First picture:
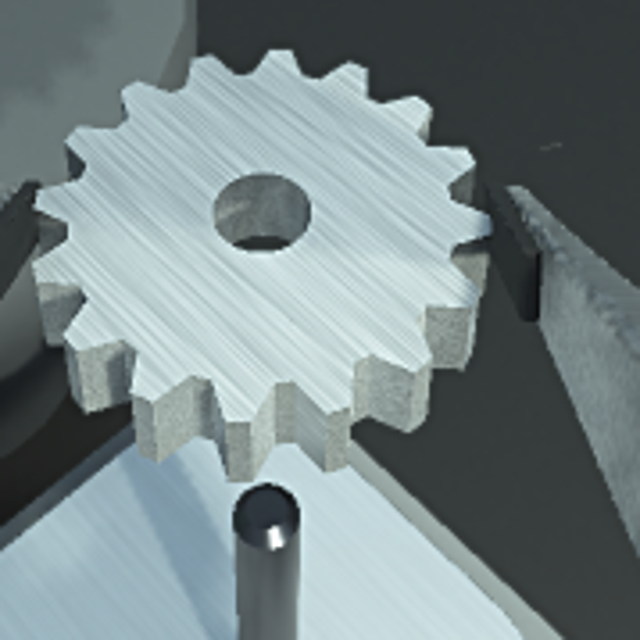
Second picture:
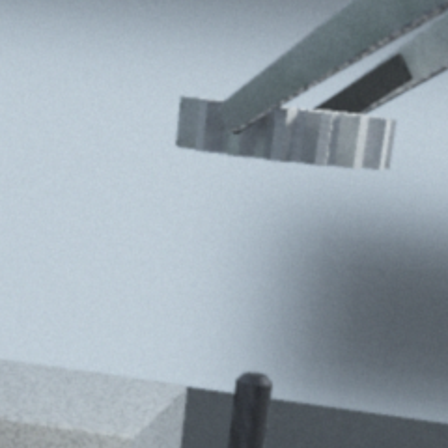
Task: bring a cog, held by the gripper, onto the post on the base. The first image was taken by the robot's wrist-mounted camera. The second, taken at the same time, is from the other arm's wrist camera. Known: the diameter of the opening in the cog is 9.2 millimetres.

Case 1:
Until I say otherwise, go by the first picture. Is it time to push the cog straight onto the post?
Yes. It's lined up and straight, so guide it straight on.
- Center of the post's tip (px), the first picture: [266, 508]
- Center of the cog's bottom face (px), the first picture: [263, 273]
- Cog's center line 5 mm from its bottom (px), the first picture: [262, 240]
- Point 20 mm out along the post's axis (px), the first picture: [264, 410]
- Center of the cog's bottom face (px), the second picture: [281, 157]
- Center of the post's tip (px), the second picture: [255, 374]
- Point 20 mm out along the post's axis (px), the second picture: [267, 276]
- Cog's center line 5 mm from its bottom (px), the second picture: [285, 130]
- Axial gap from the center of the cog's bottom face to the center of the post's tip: 43.0 mm
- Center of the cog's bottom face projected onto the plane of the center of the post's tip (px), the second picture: [254, 374]
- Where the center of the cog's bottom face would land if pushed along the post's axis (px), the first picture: [266, 506]
